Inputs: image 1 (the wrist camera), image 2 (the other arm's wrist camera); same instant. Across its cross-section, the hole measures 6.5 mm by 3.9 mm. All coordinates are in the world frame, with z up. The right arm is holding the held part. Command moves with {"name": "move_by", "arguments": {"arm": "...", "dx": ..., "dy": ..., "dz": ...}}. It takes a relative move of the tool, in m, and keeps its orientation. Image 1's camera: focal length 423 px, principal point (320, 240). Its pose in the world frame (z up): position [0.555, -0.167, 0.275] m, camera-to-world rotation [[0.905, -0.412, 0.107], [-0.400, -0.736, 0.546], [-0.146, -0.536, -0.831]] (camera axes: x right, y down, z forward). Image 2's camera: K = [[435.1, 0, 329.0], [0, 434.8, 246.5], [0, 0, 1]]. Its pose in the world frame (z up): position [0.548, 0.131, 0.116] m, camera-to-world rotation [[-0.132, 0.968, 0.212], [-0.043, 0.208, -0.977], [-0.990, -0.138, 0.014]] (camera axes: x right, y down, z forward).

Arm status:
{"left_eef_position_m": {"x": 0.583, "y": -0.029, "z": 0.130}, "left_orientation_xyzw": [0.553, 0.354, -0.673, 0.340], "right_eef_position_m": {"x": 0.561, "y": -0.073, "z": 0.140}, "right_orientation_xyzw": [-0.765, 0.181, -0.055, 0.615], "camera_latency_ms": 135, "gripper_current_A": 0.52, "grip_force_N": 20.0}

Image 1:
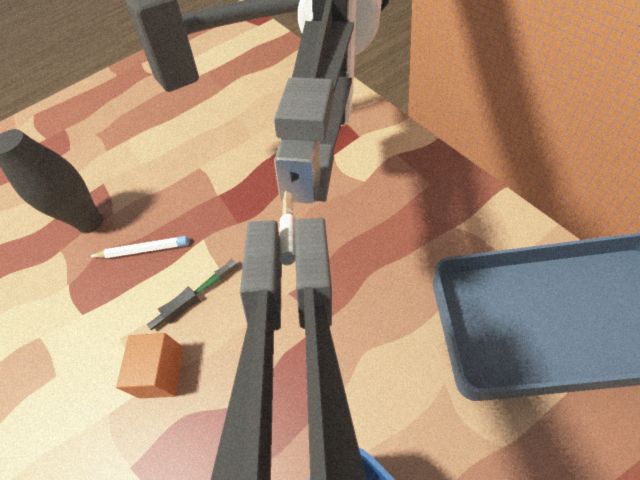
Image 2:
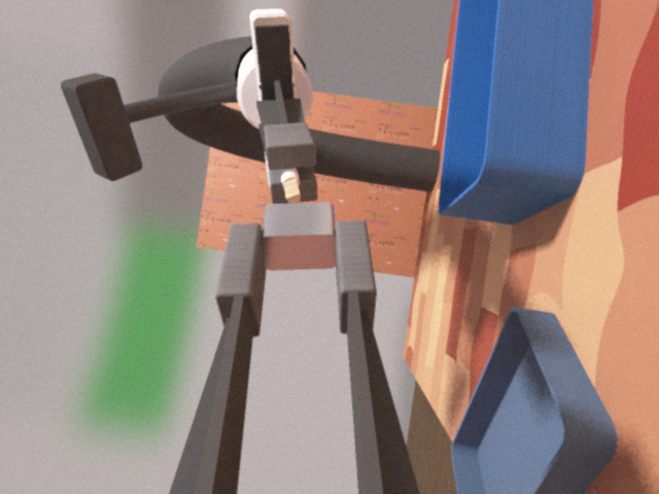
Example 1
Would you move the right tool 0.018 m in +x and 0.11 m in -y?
{"name": "move_by", "arguments": {"arm": "right", "dx": 0.018, "dy": -0.110, "dz": 0.000}}
